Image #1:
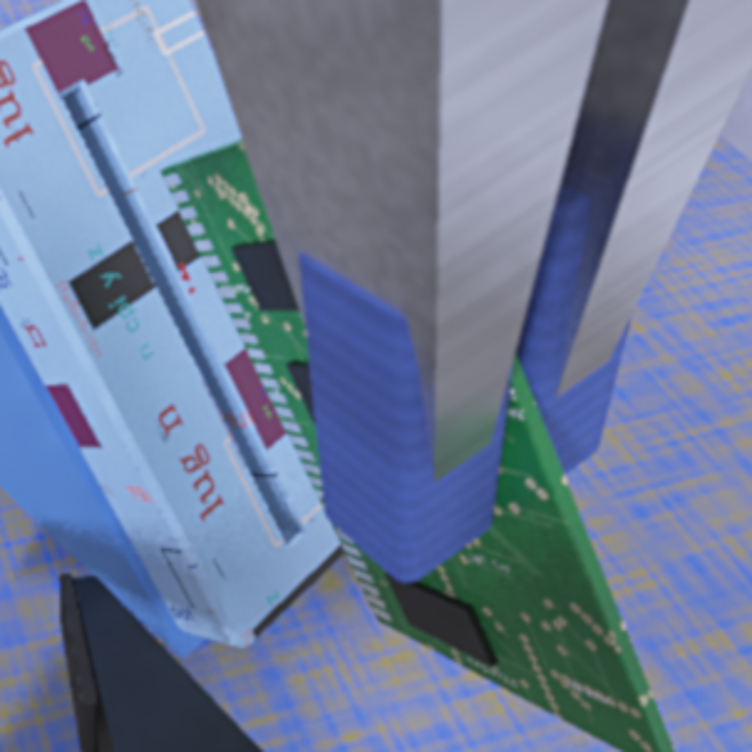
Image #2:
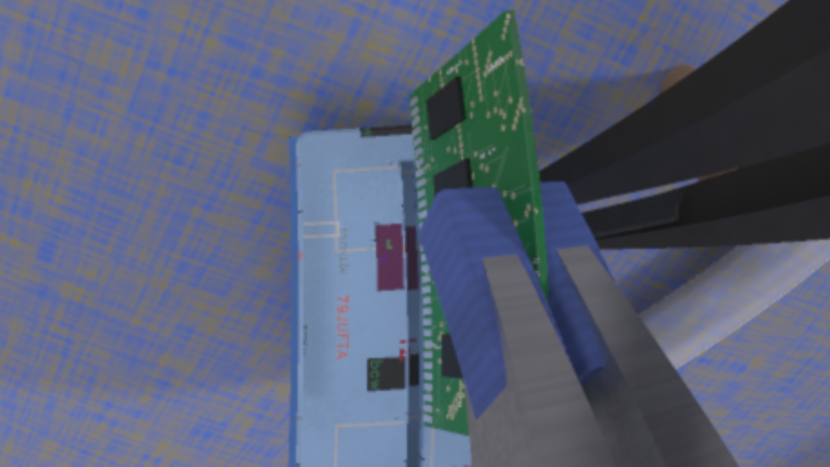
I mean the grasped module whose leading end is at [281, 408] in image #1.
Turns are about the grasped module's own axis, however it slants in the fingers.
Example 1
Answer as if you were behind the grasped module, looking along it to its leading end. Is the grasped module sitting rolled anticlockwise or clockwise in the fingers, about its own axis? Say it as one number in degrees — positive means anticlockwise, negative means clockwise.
-1
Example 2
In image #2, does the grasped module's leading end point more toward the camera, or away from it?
away
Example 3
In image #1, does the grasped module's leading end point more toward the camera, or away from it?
away
